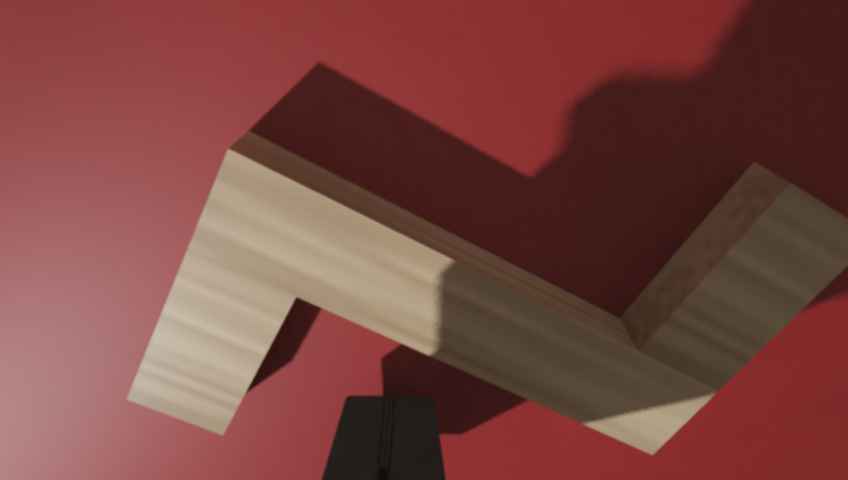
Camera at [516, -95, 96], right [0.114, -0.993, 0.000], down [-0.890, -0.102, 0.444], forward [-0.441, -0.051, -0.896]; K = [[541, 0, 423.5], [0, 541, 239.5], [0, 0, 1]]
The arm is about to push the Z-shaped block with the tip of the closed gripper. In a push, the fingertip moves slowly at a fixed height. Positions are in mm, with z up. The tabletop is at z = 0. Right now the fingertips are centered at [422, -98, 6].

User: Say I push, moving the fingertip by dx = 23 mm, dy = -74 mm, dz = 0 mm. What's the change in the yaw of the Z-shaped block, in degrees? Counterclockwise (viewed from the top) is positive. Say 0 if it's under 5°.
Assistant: 19
